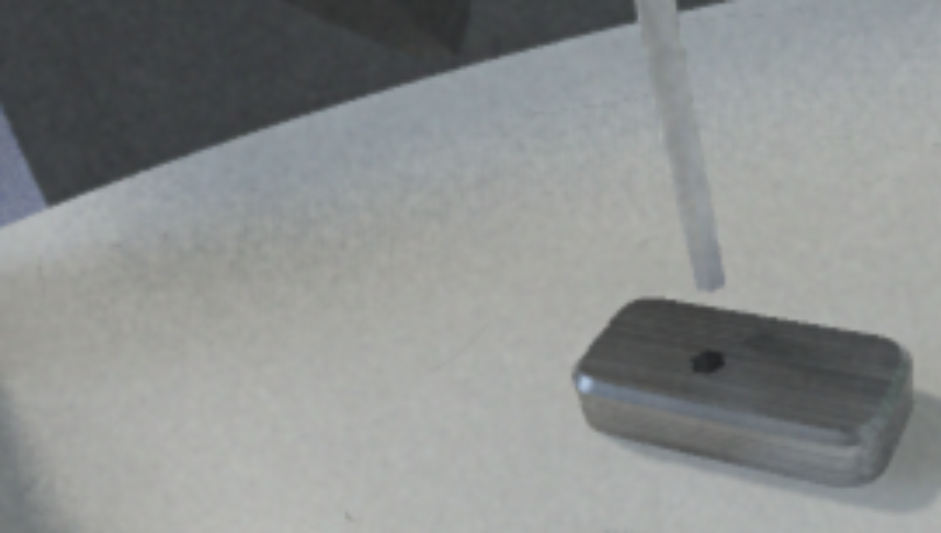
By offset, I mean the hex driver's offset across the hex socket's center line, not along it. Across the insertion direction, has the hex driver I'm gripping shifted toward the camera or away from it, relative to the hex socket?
It has shifted away from the camera.
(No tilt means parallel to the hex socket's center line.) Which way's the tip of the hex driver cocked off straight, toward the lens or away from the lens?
Toward
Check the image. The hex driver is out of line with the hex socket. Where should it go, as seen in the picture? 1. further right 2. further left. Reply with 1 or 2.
2
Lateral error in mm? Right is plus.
3.3 mm
